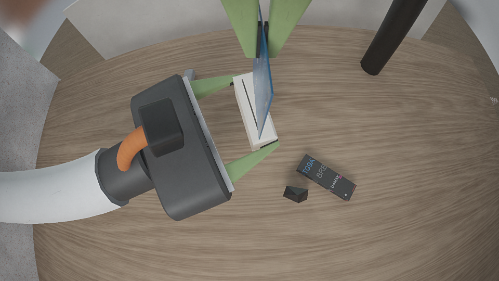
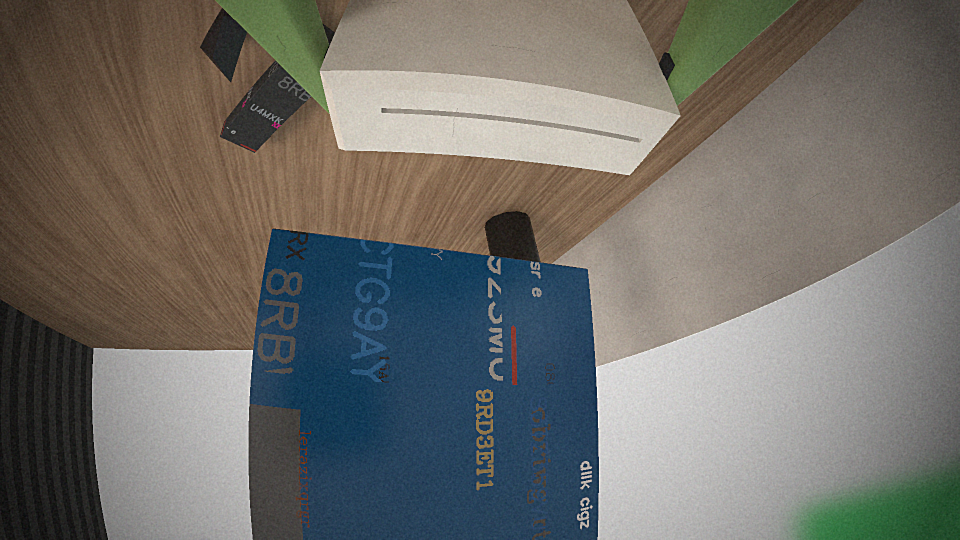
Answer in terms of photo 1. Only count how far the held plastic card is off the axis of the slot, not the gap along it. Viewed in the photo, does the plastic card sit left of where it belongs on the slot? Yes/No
No
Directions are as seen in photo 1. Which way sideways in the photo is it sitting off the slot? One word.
right
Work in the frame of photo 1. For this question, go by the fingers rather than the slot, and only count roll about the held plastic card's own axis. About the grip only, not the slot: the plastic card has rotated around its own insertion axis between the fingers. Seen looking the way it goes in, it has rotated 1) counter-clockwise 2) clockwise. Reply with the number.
1
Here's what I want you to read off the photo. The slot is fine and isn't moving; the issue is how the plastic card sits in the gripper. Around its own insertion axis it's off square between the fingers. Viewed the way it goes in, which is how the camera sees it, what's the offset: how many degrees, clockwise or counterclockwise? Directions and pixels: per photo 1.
4.8 degrees counterclockwise
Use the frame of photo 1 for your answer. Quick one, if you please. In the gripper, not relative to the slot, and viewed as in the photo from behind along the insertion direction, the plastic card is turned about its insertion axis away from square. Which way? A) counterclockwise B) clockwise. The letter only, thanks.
A
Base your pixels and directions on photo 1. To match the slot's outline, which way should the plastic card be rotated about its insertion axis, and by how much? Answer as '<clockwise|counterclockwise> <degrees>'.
counterclockwise 11.9
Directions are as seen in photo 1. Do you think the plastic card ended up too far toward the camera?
Yes
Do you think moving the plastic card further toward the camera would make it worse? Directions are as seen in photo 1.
Yes
